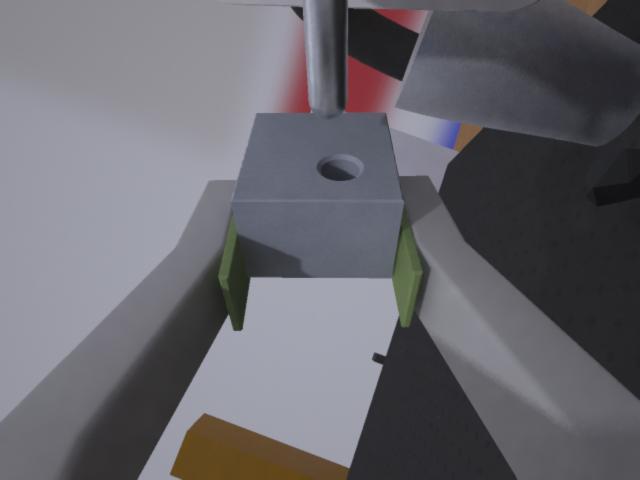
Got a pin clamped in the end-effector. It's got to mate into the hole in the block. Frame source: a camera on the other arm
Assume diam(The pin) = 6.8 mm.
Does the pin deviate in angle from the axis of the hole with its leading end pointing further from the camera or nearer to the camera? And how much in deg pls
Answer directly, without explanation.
nearer, 1°
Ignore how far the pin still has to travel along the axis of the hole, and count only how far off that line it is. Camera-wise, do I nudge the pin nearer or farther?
nearer
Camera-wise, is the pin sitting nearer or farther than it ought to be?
farther
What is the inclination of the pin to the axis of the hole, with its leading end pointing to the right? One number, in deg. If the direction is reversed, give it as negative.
2
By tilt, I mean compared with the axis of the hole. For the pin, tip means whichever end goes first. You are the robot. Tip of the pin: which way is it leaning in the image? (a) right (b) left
a
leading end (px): (328, 117)
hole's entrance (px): (340, 166)
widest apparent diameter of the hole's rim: 39 px
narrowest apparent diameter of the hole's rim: 22 px
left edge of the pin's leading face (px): (320, 118)
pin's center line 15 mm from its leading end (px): (325, 27)
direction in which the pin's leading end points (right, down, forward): [0.04, 0.73, 0.69]
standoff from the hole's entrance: 7.9 mm
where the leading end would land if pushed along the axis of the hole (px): (328, 155)
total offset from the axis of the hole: 4.5 mm
